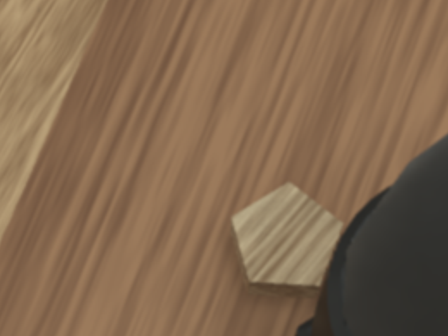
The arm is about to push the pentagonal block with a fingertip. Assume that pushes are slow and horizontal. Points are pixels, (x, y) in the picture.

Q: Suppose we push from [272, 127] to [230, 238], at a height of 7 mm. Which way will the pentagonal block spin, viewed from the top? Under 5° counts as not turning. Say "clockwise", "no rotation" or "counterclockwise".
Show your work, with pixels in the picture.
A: In the picture, it goes mostly down.
The center of mass is at [285, 244].
The push's line passes left of the center of mass.
Pushing down, left of the center of mass, turns it counterclockwise.
Answer: counterclockwise
